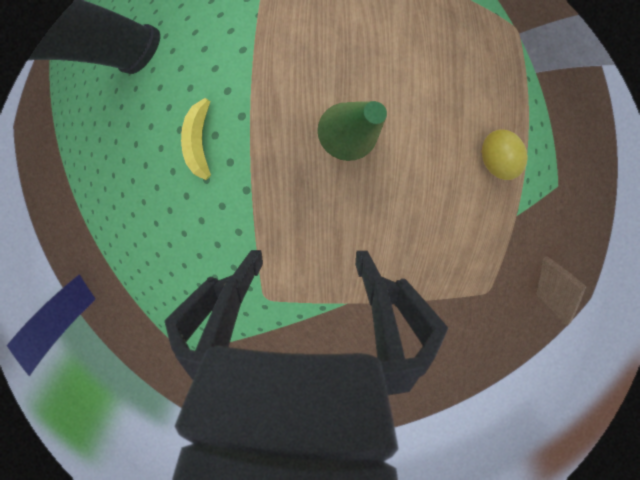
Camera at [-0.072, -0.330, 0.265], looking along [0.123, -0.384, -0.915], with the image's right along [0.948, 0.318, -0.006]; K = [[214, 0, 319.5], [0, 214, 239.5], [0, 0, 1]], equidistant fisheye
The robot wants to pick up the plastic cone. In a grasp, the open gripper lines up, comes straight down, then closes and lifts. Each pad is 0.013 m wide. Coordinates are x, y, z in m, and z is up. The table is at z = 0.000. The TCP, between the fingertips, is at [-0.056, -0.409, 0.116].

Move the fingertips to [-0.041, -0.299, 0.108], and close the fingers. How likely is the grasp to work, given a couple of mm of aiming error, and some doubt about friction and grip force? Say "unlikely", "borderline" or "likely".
likely

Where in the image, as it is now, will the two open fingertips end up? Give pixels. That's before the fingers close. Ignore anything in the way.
[323, 124] and [422, 133]

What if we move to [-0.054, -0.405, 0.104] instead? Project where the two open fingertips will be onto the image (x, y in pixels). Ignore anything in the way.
[268, 247] and [357, 247]

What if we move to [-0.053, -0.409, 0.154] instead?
[252, 284] and [367, 285]

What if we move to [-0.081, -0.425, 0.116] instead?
[231, 262] and [319, 264]

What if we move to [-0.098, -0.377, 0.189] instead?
[161, 245] and [314, 247]

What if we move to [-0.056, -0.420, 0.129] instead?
[256, 275] and [352, 276]

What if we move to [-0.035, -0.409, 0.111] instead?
[287, 261] and [376, 261]

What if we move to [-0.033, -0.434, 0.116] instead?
[282, 287] and [368, 287]

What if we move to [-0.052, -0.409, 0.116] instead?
[267, 258] and [360, 258]
